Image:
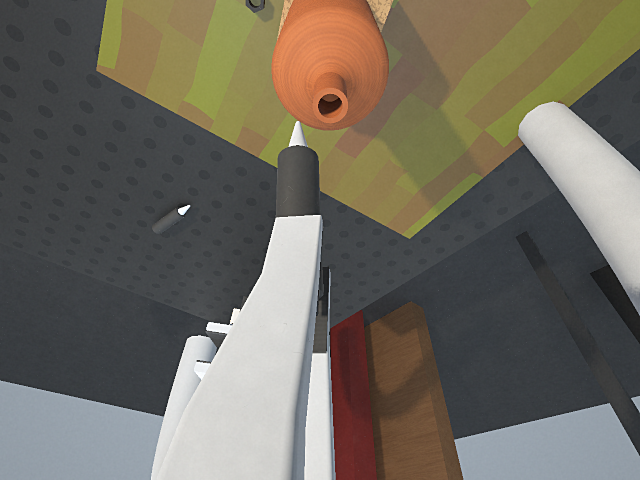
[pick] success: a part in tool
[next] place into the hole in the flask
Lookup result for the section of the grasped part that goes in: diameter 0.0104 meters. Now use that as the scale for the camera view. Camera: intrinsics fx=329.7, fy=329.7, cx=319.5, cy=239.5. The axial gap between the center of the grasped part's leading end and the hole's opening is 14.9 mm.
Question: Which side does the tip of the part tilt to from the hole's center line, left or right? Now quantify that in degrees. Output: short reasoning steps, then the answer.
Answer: Tip at (298,122)
30 mm back along its center line: (298,179)
If it were straight, that would be at (292,160)
The difference has a component of 5.6 px right
At about 2.61 px/mm, that's 5.6 / 2.61 = 2.1 mm
Its tail end leans asin(2.1 / 30) = 4° that way, so its tip points left
So: left, 4°
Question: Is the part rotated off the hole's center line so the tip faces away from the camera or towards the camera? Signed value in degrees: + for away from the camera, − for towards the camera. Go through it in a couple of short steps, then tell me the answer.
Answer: If it were straight, the part would be seen about 26° from end-on
It's seen about 44° from end-on
Its tail end leans 44 - 26 = 18° away from the camera, so its tip points towards the camera
So: -18
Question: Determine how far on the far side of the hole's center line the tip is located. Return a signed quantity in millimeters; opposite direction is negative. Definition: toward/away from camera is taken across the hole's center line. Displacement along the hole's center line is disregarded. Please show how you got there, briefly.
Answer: Tip at (298,122), hole at (330,106)
Gap along the axis ≈ 14.9 mm
Pushed straight in, it lands at (300,108)
Its miss has a component of 4.5 px away from the camera
Scale that way ≈ 2.12 px/mm
Offset = 4.5 / 2.12 = 2.1 mm
So: +2.1
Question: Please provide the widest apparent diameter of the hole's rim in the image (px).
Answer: 25 px
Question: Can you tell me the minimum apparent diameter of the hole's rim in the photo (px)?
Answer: 24 px
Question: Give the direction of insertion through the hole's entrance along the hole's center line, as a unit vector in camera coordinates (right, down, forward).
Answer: [0.02, -0.71, 0.70]
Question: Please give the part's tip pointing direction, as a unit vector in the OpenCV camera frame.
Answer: [-0.03, -0.90, 0.44]
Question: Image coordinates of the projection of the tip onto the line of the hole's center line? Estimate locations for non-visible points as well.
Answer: (330,120)
